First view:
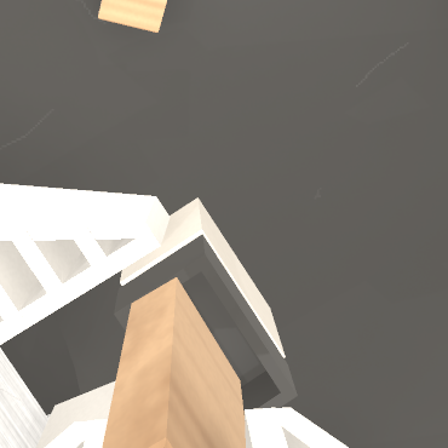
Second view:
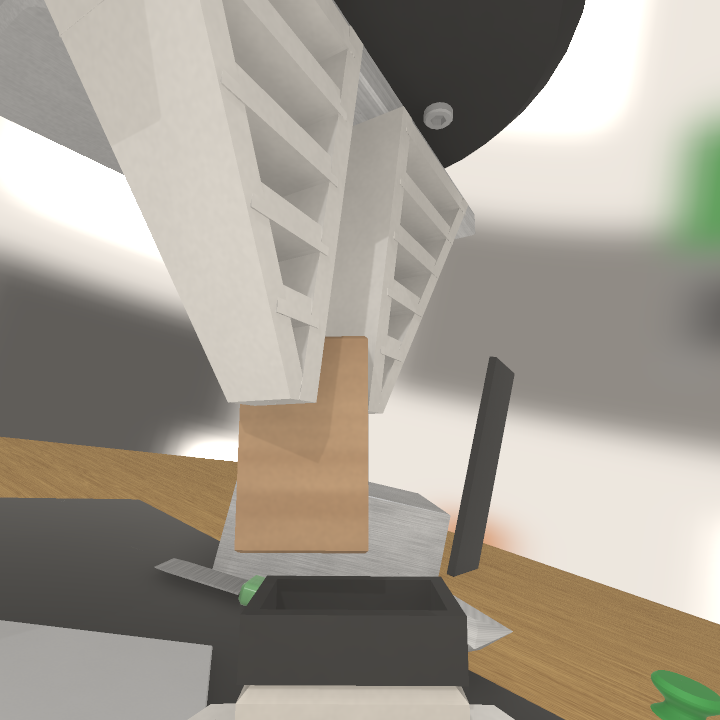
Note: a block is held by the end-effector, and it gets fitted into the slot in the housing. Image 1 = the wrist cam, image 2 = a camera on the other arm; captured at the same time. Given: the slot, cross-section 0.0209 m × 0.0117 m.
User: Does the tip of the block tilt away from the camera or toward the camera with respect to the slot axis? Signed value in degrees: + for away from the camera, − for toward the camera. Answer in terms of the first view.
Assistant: -1
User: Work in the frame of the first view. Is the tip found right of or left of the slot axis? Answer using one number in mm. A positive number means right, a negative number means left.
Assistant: -2.6
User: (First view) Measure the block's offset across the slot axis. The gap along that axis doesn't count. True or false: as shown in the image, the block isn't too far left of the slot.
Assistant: False
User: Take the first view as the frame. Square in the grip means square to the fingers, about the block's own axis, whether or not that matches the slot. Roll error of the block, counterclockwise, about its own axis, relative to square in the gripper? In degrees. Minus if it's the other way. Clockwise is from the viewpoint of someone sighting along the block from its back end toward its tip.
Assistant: 29
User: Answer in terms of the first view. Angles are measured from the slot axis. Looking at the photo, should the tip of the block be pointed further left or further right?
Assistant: It should be pointed further left.
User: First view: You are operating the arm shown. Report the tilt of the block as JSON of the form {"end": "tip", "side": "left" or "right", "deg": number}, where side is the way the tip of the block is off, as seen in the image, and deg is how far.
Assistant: {"end": "tip", "side": "right", "deg": 2}
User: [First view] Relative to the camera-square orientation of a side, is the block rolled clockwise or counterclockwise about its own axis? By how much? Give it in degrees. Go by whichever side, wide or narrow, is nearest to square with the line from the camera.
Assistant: Counterclockwise, 32°
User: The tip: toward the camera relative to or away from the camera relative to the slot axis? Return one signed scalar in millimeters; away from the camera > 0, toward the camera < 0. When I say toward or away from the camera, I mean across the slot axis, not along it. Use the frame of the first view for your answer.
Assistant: -5.7
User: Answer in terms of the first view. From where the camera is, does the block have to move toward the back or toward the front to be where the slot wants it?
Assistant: back
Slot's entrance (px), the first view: (206, 355)
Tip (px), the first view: (186, 340)
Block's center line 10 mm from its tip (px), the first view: (184, 396)
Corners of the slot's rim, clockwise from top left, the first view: (130, 317), (201, 271), (280, 392), (211, 438)
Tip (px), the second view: (305, 546)
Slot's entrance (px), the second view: (354, 593)
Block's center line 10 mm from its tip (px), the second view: (306, 465)
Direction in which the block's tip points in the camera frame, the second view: [0.00, 0.99, -0.14]
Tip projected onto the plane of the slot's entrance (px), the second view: (303, 591)
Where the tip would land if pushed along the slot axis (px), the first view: (185, 316)
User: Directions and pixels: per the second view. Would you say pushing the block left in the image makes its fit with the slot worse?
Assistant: Yes
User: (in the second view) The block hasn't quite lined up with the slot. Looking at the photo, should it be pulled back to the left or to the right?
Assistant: It should be pulled back to the right.
